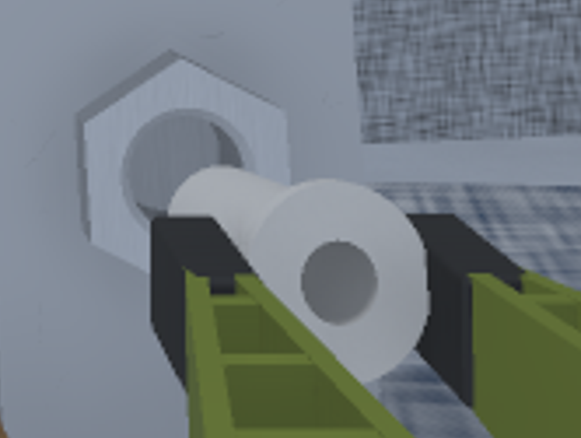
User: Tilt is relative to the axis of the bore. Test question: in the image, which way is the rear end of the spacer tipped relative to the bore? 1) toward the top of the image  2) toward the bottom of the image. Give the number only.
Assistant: 1
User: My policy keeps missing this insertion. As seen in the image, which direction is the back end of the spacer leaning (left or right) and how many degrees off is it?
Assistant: Right, 5 degrees
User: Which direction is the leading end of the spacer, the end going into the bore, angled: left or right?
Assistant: left
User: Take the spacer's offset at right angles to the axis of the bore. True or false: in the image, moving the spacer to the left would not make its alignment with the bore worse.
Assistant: False
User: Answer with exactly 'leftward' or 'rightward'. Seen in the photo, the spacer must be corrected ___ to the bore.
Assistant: rightward
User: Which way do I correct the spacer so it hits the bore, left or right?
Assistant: right
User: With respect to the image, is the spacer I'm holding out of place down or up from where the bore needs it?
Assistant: up
